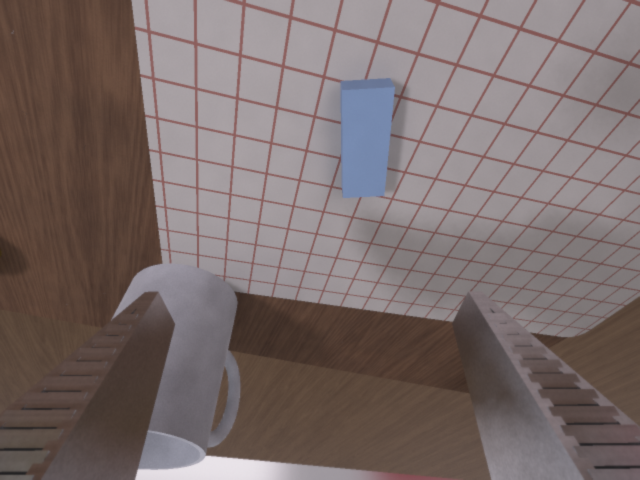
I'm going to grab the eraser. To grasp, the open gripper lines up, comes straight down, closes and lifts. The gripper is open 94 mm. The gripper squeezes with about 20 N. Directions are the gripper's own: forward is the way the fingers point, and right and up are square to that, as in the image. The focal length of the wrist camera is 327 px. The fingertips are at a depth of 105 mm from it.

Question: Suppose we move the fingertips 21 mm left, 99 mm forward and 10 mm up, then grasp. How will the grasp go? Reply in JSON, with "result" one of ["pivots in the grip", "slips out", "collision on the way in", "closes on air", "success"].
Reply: {"result": "collision on the way in"}

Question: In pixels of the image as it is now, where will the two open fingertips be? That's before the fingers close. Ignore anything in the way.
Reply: (184, 138) and (364, 139)
